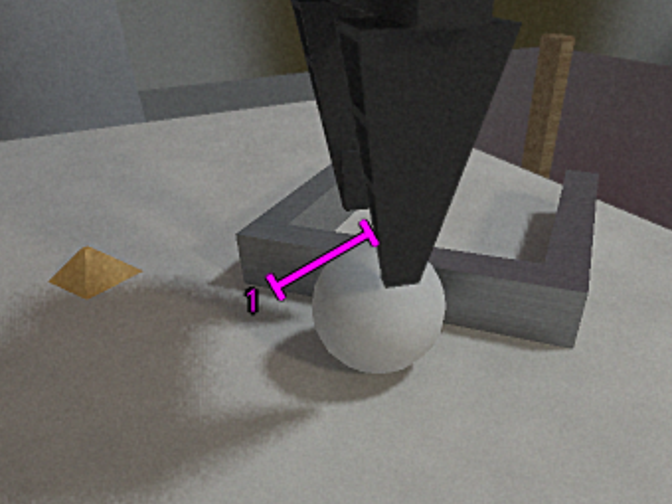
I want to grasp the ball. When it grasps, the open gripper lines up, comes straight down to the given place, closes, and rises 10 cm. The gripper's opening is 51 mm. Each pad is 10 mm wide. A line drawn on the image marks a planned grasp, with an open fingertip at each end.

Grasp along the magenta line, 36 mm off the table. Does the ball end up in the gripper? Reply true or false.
false
